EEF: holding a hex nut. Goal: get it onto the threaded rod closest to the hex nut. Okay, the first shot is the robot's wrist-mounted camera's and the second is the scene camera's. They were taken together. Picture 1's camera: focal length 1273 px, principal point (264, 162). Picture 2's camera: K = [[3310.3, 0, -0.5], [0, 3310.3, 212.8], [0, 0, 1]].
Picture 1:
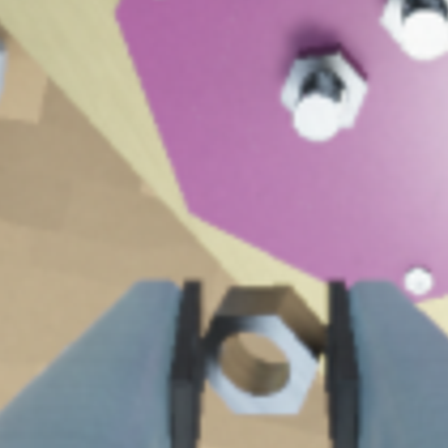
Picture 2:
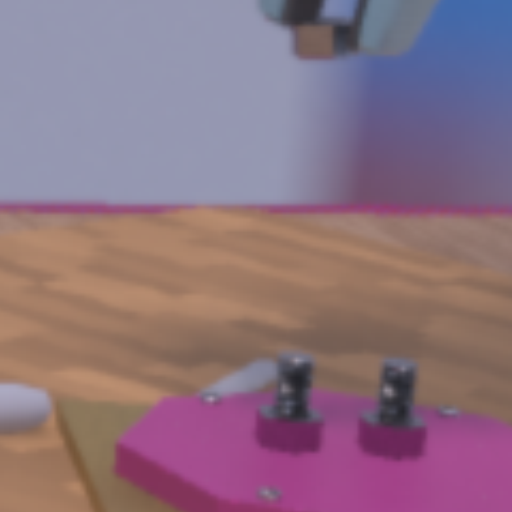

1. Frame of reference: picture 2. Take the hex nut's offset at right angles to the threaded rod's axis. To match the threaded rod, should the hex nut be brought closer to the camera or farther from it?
Farther

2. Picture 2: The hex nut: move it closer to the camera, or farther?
Farther

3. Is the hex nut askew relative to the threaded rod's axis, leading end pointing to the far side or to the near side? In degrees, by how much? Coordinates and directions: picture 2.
1° to the near side

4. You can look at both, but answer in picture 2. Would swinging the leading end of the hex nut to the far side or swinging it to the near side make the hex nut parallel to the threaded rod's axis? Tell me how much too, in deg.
1° to the far side
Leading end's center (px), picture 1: (271, 332)
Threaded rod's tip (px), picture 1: (316, 118)
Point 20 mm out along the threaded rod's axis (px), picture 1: (303, 164)
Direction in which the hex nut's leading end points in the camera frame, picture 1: [0.28, -0.42, 0.86]
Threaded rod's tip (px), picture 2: (296, 356)
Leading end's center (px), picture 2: (326, 54)
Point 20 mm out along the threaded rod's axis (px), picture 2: (307, 262)
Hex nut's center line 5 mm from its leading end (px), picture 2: (325, 30)
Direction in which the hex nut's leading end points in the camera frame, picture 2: [0.08, 0.98, 0.17]
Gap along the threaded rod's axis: 64 mm
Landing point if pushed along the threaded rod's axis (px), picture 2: (293, 359)
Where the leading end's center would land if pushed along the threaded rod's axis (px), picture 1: (321, 135)
